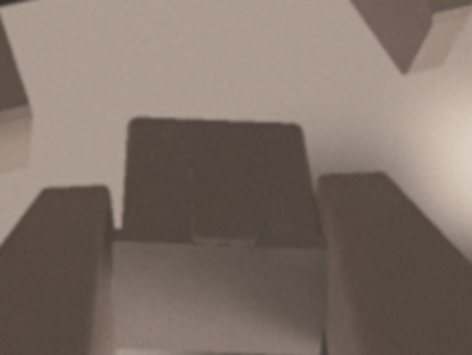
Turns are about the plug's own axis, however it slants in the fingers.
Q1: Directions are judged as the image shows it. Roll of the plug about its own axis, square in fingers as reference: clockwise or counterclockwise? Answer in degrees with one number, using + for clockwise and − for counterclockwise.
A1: 6

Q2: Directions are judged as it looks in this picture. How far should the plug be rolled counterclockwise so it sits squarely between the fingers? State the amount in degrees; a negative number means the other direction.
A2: 6

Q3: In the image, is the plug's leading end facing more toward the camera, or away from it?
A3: Away

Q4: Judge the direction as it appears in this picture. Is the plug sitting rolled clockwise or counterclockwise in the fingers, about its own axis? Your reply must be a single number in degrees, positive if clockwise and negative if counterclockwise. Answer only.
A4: 6
